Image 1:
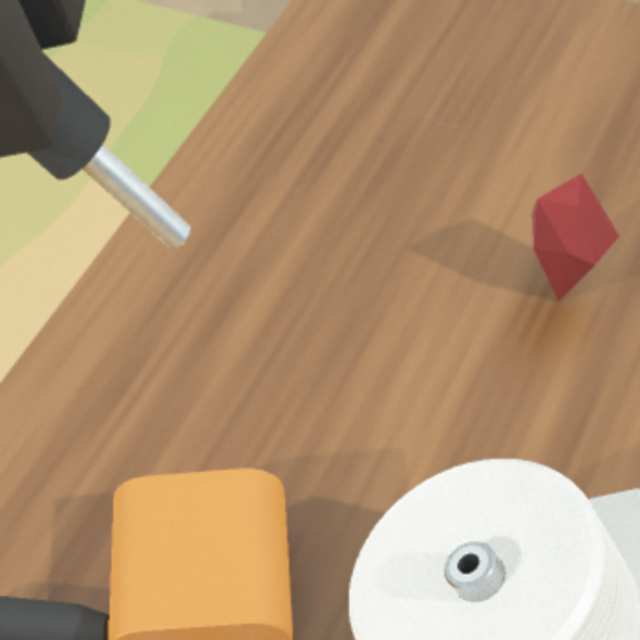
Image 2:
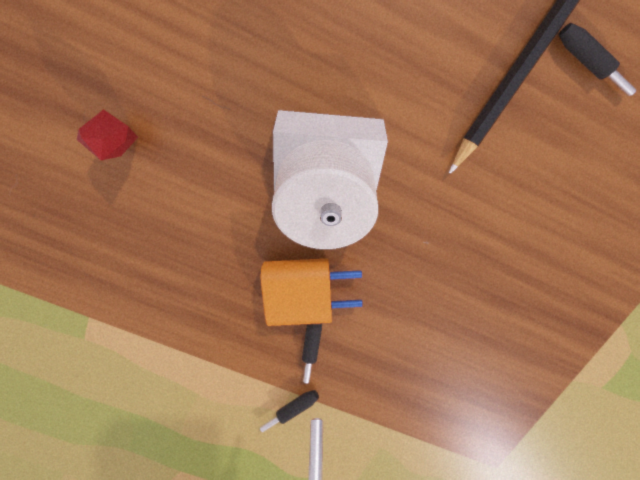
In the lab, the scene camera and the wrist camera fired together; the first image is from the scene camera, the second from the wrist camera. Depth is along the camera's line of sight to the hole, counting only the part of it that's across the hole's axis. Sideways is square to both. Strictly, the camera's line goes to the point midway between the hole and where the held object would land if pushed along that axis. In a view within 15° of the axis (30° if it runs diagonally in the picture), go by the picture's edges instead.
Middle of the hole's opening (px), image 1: [468, 563]
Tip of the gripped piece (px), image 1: [181, 238]
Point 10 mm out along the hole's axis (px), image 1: [446, 536]
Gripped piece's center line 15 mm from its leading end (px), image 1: [99, 163]
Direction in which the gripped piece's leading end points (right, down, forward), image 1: [0.62, 0.44, 0.65]
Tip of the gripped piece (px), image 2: [316, 418]
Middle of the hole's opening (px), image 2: [330, 218]
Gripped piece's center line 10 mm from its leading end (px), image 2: [315, 456]
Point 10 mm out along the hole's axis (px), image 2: [330, 234]
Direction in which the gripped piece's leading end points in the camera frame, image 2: [0.02, -0.81, 0.59]
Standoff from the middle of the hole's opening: 85.3 mm
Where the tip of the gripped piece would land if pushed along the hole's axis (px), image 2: [323, 227]
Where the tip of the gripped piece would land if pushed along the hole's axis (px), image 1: [439, 555]
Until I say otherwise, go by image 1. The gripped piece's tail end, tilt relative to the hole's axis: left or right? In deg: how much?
7.4° left
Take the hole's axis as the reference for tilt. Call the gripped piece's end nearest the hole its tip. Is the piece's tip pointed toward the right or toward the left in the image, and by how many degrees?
Toward the right, 7.4°
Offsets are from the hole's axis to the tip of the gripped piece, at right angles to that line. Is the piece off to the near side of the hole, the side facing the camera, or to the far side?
far
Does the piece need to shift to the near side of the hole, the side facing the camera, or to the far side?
near
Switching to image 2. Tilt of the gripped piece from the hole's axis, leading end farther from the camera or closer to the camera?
Closer
